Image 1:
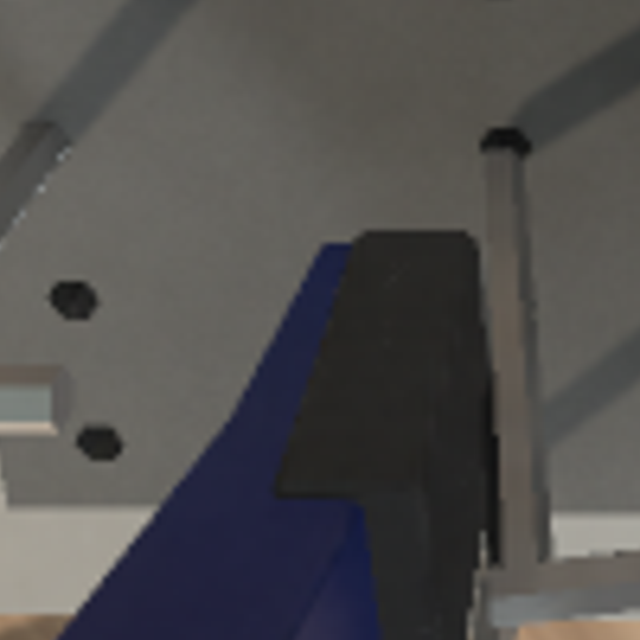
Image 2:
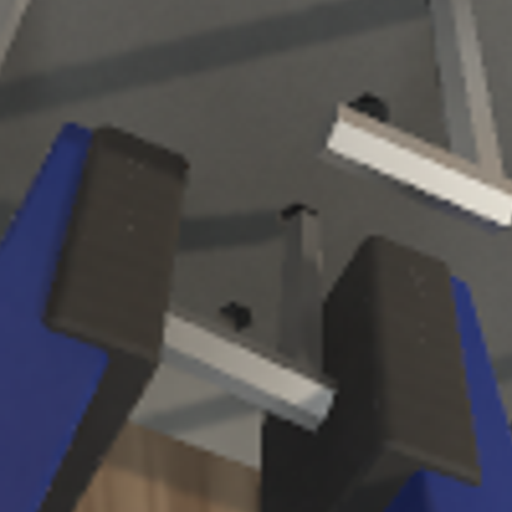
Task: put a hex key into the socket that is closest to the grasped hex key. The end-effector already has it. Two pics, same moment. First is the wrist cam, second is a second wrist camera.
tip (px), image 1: (497, 162)
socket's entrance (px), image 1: (505, 147)
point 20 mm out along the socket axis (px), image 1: (477, 277)
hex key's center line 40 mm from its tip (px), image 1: (522, 584)
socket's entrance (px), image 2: (297, 219)
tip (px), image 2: (303, 228)
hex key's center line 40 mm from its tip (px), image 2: (299, 390)
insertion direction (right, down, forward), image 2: [0.02, -0.48, 0.88]
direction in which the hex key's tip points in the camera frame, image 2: [0.00, -0.17, 0.99]
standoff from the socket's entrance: 1.8 mm
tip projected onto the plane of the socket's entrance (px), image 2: (303, 218)
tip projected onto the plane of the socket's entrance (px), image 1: (500, 151)
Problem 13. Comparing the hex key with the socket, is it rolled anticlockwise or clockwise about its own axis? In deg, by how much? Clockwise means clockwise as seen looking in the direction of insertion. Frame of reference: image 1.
Hard to tell from this view: somewhere between 16 deg clockwise and 18 deg anticlockwise. I'd look again from closer, or from another side.
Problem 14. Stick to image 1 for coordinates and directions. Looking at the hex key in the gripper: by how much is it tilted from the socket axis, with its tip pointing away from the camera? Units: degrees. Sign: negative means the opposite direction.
-15
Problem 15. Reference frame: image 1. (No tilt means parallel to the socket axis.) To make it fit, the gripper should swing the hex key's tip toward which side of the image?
Right
